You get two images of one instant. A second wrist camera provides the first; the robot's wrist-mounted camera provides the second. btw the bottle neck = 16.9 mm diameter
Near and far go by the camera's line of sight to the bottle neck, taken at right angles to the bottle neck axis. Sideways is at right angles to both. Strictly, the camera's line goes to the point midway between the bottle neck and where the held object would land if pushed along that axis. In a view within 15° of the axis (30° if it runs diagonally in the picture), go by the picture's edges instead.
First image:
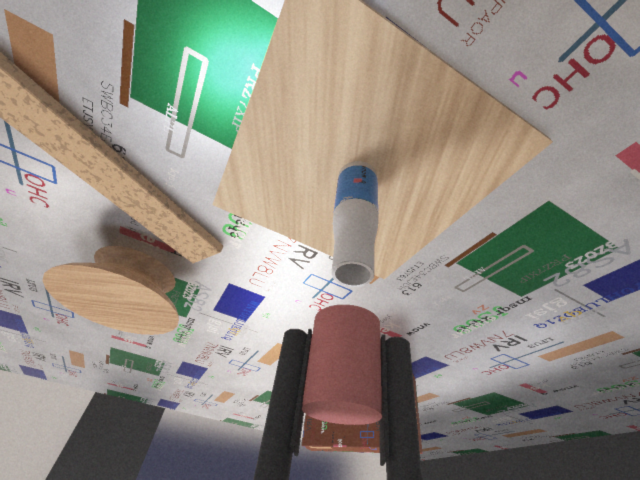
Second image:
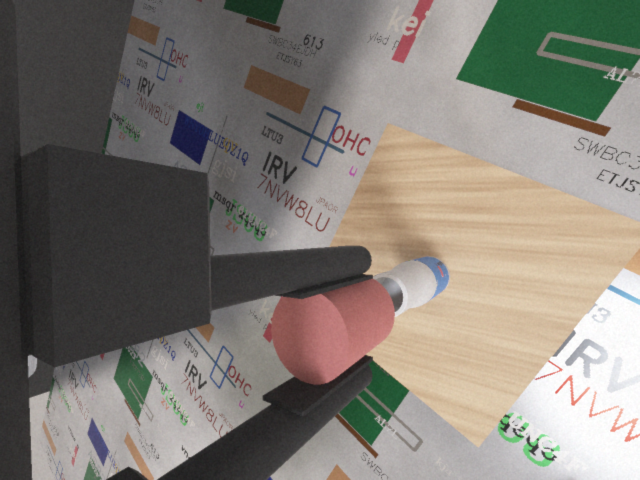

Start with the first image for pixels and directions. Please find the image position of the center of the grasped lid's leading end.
[347, 321]
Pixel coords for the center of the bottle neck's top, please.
[352, 275]
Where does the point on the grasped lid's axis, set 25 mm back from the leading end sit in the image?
[342, 398]
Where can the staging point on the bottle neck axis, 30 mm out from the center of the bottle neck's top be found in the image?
[348, 348]
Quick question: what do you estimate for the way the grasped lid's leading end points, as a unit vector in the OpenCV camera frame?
[0.10, -0.73, 0.68]
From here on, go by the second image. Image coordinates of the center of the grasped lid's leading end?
[360, 310]
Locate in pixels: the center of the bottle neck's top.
[385, 295]
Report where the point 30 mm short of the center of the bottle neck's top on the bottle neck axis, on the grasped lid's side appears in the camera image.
[345, 313]
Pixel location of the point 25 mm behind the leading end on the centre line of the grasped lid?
[316, 331]
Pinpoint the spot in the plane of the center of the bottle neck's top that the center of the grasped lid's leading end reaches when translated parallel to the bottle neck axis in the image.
[385, 298]
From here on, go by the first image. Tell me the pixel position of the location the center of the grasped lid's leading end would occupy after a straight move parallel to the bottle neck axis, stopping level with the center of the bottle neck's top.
[349, 274]
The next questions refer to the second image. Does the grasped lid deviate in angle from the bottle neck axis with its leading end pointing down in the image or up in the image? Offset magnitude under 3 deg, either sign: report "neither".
neither
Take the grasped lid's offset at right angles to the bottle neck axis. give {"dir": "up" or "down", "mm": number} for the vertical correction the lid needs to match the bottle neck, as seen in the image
{"dir": "up", "mm": 1.0}
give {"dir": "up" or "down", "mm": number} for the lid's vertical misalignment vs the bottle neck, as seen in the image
{"dir": "down", "mm": 1.0}
